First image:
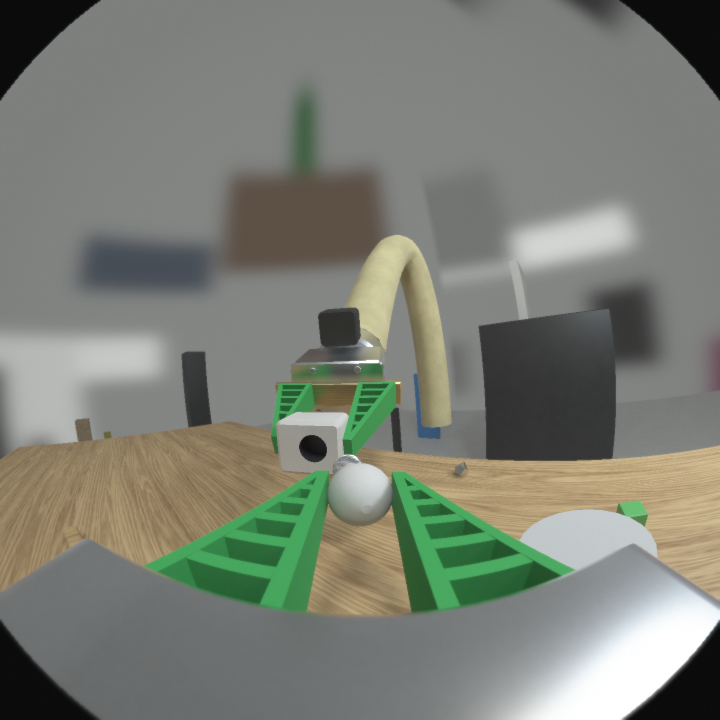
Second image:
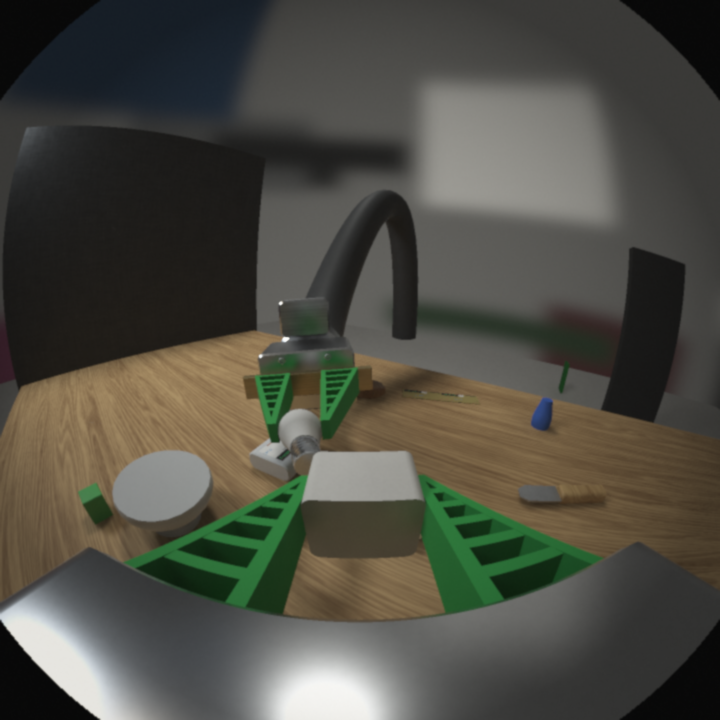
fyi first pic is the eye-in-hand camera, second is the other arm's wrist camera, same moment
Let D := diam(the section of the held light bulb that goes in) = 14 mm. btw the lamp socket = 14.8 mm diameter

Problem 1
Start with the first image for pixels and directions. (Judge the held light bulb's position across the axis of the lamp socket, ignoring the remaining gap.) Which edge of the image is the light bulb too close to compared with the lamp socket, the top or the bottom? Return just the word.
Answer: bottom
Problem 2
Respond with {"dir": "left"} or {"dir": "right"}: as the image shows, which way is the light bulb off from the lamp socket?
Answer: {"dir": "right"}
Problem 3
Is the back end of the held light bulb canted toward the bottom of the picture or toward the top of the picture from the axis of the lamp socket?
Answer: up
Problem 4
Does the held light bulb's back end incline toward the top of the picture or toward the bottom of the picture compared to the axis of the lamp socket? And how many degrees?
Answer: 2.4° up
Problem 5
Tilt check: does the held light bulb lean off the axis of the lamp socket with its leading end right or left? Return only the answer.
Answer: left
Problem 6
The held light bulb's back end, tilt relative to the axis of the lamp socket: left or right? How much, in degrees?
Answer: 18.4° right
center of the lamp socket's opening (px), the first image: (312, 448)
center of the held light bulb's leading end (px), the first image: (347, 468)
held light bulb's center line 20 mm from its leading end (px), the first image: (355, 485)
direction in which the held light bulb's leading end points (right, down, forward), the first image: [-0.19, 0.05, 0.98]
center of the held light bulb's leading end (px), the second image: (309, 465)
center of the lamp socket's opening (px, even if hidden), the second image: (355, 479)
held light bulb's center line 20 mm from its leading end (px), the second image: (302, 440)
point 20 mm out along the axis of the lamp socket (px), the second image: (356, 449)
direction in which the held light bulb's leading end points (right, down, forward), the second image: [0.32, 0.29, -0.90]
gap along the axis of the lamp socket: 13.5 mm
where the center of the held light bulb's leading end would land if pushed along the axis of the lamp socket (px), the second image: (304, 486)
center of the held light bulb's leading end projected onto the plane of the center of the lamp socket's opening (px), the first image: (352, 458)
